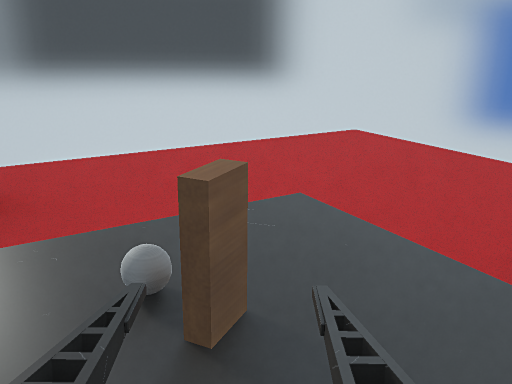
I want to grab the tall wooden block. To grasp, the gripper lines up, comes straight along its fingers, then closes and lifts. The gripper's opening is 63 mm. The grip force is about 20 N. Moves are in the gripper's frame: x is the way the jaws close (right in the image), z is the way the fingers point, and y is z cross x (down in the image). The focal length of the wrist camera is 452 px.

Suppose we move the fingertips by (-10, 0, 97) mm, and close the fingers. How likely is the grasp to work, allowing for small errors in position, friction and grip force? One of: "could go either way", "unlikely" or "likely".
unlikely
